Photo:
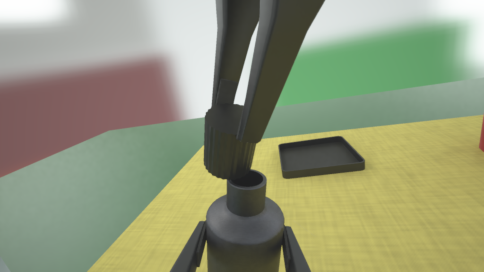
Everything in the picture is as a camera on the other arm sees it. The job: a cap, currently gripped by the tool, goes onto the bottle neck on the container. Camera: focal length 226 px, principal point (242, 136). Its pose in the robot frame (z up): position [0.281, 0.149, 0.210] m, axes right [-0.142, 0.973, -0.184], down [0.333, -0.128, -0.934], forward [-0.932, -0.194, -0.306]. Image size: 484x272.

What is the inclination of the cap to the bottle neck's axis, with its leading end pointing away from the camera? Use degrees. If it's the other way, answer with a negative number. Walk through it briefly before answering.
If it were straight, the cap would be seen about 64° from end-on
It's seen about 46° from end-on
Its tail end leans 64 - 46 = 18° nearer to the camera, so its leading end points further from the camera
Final answer: +18
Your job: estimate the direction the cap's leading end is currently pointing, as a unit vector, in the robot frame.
[-0.29, -0.34, -0.90]
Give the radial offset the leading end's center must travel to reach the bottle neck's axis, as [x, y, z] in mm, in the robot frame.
[7.6, 11.1, -2.5]
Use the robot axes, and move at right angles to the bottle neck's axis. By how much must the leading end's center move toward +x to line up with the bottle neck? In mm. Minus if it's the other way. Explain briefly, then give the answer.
Move to the right ≈ 10.1 mm, along [-0.15, 0.97, -0.21]
Move further from the camera ≈ -9.2 mm, along [-0.99, -0.15, 0.03]
x: 10.1 × -0.15 + -9.2 × -0.99 = 7.6 mm
Final answer: +7.6
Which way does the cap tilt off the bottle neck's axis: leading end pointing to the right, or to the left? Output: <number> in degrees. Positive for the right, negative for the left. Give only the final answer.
-5
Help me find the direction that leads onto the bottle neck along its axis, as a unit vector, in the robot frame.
[0.00, -0.22, -0.98]
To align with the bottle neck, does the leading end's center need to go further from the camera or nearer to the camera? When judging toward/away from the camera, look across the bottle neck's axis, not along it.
Nearer
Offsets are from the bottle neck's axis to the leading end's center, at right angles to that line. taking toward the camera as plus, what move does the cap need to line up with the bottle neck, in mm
+9.2 mm
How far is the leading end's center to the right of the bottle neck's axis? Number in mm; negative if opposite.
-10.1
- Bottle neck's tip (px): (246, 177)
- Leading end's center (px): (227, 161)
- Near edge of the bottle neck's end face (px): (247, 188)
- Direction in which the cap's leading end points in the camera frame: [-0.12, 0.78, 0.61]
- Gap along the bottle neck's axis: 4.3 mm
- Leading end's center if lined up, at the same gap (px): (247, 170)
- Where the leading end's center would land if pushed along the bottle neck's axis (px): (227, 168)
